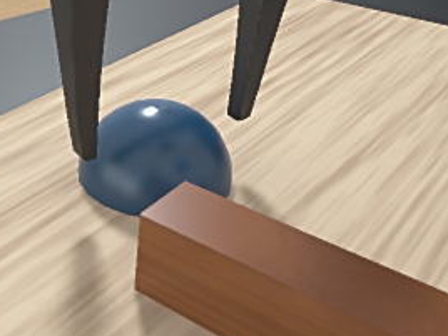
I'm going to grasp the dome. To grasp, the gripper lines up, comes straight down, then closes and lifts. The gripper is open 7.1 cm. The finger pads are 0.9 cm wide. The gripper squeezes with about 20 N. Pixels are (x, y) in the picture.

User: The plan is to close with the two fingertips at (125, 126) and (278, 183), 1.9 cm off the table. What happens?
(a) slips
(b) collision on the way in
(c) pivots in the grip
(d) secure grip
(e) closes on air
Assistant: b
